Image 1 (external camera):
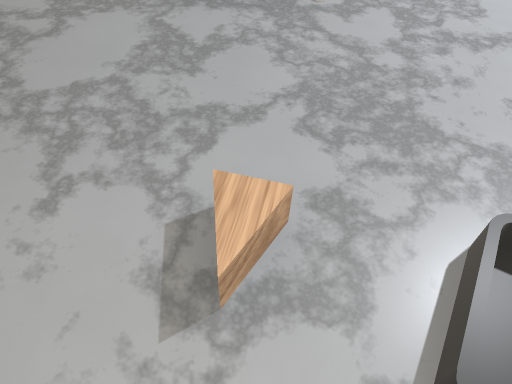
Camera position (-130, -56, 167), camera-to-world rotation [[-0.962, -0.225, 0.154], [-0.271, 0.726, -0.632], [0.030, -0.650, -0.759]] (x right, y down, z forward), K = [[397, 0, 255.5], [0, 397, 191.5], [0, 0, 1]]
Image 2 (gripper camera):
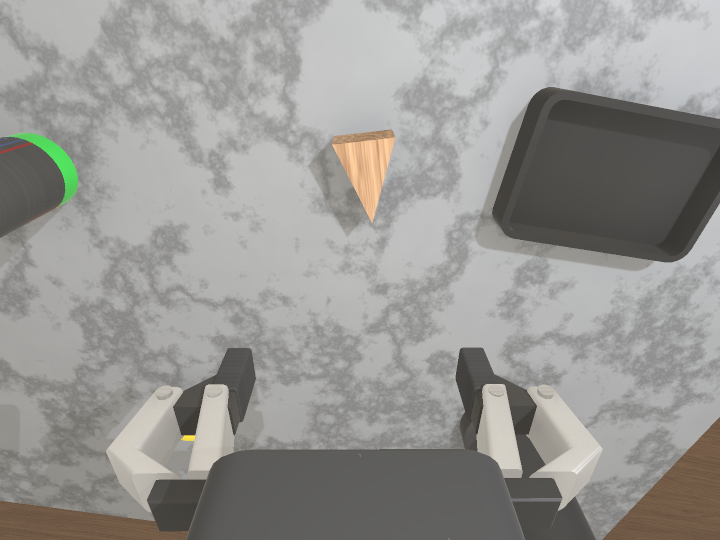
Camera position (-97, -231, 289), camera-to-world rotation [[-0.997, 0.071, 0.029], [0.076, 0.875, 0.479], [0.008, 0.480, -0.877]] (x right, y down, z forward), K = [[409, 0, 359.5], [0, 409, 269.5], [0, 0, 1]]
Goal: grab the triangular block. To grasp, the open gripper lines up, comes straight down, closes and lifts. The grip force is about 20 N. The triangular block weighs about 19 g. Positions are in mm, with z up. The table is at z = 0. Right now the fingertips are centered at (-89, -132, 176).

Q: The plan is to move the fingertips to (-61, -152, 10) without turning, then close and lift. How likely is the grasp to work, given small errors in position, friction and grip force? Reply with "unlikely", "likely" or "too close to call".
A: unlikely
